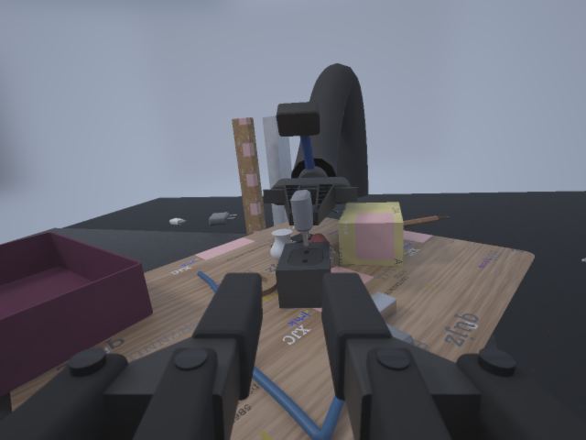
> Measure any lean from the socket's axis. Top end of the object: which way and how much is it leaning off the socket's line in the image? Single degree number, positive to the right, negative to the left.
-3.3°
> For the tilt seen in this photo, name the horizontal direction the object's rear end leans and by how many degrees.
Left, 3.3°
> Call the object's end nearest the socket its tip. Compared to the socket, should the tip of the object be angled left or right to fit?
Left.
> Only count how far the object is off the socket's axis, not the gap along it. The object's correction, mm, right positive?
-2.5 mm
